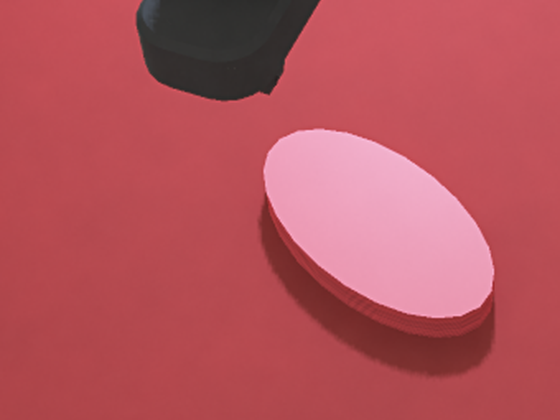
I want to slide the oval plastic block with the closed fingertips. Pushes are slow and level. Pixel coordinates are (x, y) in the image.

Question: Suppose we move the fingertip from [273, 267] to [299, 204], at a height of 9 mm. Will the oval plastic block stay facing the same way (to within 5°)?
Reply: No.
